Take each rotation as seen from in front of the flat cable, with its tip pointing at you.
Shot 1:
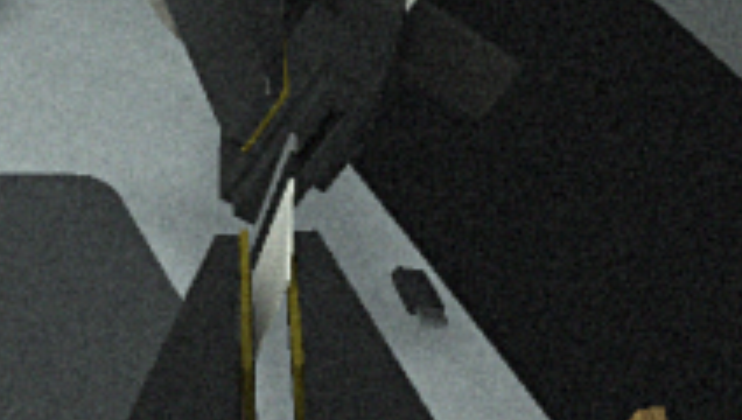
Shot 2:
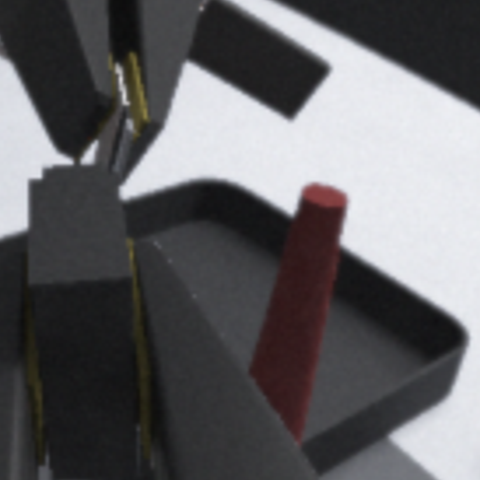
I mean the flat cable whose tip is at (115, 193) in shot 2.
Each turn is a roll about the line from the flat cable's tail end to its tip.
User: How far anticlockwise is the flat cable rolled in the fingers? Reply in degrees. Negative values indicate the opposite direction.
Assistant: 19

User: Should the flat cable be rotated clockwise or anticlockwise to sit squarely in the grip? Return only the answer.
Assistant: Clockwise
